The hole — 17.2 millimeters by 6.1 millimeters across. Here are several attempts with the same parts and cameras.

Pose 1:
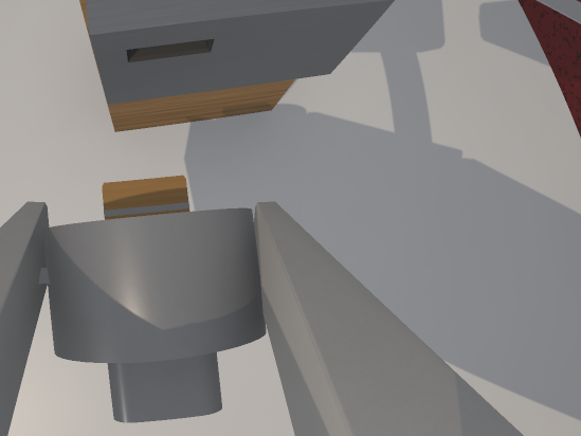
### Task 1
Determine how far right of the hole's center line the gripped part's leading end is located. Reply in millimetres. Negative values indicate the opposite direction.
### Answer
-9
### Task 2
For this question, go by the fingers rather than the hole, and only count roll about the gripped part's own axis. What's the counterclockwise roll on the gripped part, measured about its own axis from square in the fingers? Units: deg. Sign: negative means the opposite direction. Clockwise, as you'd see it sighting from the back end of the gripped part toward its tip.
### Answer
0
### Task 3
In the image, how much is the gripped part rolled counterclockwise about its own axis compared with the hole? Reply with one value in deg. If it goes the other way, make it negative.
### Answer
0
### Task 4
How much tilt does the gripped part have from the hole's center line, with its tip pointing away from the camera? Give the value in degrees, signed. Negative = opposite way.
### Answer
0
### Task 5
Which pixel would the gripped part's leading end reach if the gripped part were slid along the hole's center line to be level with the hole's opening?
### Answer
(127, 58)
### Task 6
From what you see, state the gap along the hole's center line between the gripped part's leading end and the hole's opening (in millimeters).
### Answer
27 mm

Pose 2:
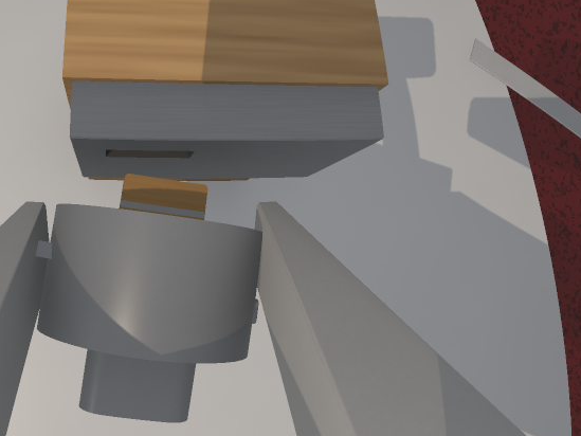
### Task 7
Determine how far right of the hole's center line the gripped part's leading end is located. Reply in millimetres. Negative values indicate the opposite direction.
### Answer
3
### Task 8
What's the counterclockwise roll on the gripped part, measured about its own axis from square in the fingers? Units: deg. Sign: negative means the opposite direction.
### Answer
-5
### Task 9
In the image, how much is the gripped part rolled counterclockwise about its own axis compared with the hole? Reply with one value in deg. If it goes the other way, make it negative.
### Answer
-1
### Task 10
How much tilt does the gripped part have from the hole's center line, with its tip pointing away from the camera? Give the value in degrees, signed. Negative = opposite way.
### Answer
0
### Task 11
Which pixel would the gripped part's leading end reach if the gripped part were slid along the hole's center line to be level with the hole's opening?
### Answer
(165, 149)
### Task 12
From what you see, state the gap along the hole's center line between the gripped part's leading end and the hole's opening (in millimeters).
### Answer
7 mm

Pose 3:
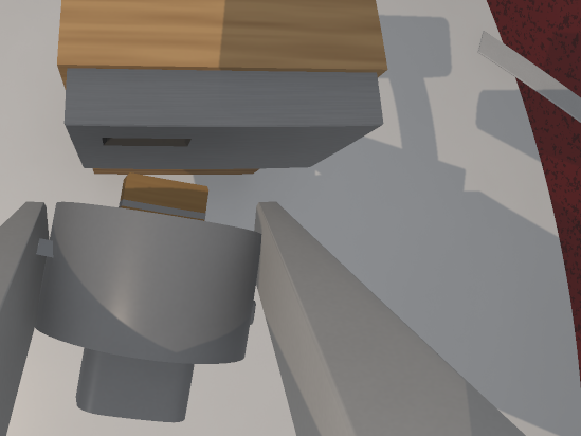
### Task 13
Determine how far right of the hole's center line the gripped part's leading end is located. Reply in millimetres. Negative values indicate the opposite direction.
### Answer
4
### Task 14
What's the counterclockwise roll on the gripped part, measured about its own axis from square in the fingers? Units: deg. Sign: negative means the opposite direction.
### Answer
-9
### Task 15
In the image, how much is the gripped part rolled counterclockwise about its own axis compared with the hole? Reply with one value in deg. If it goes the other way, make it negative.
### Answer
-7
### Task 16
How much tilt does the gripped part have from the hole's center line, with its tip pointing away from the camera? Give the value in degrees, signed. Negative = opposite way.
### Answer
0
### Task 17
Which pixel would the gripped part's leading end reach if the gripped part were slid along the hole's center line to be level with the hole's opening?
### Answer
(165, 138)
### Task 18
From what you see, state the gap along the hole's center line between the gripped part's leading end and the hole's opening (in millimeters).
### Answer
9 mm

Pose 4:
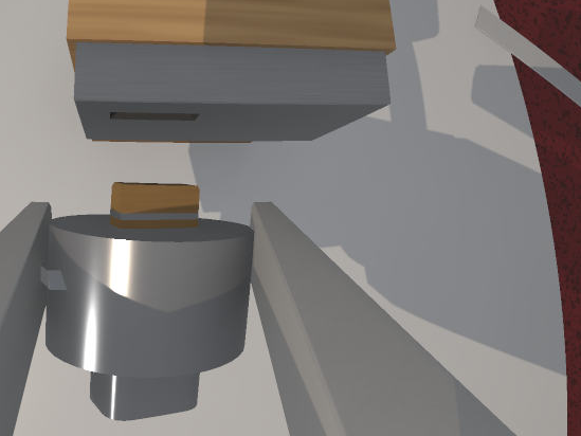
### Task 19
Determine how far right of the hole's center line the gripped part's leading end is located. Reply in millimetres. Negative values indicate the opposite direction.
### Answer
1
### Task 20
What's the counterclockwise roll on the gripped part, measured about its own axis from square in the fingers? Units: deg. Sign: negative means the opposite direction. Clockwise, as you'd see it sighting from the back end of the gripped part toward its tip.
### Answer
-26
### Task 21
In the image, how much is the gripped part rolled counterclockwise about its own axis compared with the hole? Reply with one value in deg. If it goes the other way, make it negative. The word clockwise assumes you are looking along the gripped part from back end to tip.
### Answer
-22
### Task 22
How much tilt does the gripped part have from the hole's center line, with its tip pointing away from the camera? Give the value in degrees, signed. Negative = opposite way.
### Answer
-8
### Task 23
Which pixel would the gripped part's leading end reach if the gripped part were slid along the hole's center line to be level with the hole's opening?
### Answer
(156, 111)
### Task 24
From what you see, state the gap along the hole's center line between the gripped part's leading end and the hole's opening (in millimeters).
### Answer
15 mm

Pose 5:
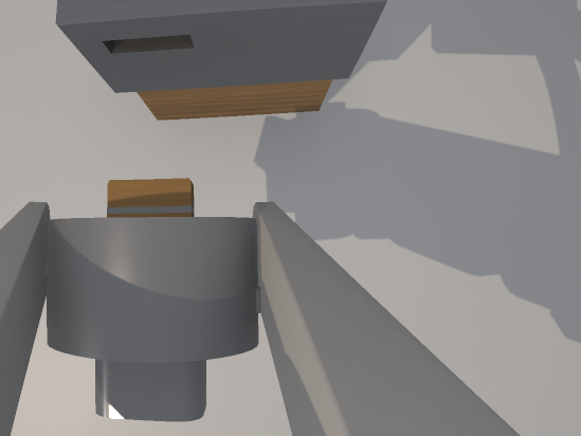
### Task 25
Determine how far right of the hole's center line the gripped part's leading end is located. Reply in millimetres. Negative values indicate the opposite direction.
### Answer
0
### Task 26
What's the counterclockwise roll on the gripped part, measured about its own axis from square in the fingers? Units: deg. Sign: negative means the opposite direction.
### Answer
10
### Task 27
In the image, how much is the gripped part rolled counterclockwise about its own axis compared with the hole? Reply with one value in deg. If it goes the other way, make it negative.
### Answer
0
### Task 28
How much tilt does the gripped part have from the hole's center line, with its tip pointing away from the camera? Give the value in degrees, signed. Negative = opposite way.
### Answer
0
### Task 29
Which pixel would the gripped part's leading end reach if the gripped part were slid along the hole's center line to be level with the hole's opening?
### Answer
(150, 48)
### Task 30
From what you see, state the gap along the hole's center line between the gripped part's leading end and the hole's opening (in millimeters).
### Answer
29 mm

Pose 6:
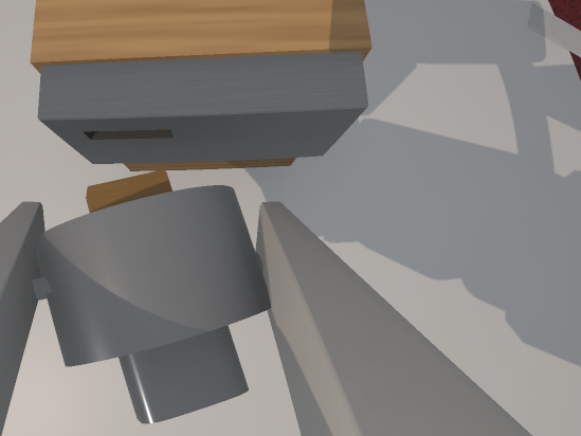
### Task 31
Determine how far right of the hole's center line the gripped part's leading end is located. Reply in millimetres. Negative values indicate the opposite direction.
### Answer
-1
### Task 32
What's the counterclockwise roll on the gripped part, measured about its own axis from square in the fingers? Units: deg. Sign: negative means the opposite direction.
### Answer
-9
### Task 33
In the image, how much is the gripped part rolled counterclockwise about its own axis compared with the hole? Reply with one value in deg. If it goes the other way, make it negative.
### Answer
-17
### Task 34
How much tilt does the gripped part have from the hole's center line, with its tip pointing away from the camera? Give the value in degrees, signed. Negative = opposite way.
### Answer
7
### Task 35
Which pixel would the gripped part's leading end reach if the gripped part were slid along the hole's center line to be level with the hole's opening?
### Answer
(125, 131)
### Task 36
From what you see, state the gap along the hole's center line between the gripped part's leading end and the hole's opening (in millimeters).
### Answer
11 mm

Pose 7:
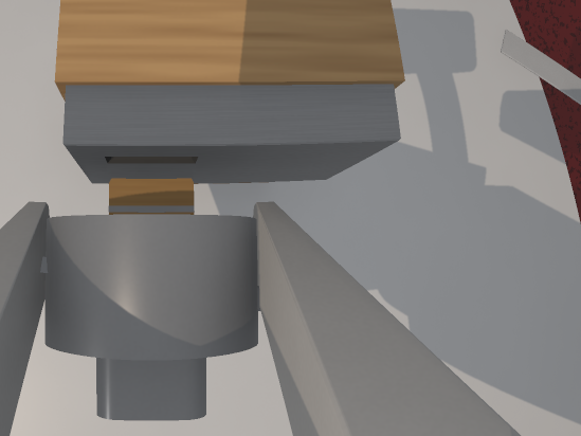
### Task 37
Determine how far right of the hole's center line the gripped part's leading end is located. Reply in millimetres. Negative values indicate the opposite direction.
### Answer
0
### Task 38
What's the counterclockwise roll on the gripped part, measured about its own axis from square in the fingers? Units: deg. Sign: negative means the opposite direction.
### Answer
0
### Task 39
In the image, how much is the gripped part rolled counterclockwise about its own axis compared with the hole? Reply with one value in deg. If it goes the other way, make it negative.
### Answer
0
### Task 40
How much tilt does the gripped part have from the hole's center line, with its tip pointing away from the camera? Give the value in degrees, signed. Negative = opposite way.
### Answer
0
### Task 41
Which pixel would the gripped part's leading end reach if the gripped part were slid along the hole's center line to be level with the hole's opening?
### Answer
(151, 160)
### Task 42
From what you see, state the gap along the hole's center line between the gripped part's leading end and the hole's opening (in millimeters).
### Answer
4 mm

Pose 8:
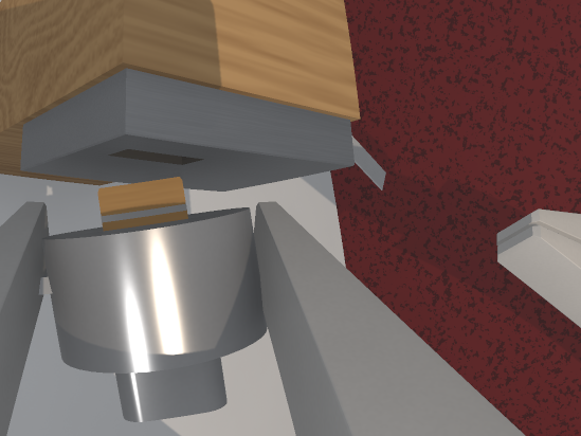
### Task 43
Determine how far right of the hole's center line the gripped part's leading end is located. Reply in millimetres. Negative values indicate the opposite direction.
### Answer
-4
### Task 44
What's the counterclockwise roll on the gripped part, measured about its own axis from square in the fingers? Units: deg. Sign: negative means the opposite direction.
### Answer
-1
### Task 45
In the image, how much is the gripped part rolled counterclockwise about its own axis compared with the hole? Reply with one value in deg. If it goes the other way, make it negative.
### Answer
34
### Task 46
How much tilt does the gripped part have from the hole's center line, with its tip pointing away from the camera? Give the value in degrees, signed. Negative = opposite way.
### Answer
-7
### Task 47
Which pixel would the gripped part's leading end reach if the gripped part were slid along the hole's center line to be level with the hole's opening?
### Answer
(139, 158)
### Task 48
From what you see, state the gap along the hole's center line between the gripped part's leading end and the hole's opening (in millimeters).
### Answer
5 mm
